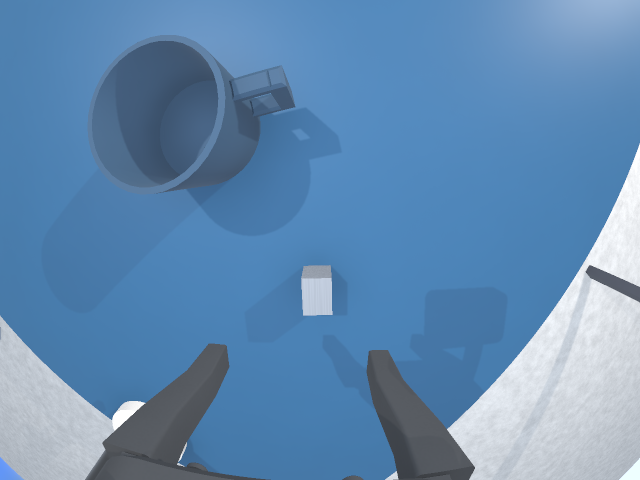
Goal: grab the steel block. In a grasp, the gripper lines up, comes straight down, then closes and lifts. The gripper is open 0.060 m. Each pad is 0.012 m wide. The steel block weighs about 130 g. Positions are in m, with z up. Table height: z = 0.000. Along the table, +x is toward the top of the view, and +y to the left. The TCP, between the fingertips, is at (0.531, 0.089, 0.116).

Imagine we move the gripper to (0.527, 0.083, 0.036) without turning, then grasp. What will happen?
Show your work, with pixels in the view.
Open fingertips: (270, 296) and (360, 299)
Their height above the table: 0.036 m
Way in: clear.
Between the pads: nothing. They close 0.006 m short of it.
Answer: The fingers miss it, and close on air.

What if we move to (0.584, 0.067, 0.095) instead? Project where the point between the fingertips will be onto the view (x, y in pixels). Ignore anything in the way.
(350, 229)

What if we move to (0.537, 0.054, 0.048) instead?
(363, 289)

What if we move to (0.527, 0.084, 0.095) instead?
(311, 343)

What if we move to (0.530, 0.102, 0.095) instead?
(275, 338)

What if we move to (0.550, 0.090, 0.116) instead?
(293, 321)

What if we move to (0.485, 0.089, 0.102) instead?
(301, 416)

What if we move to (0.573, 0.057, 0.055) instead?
(360, 234)
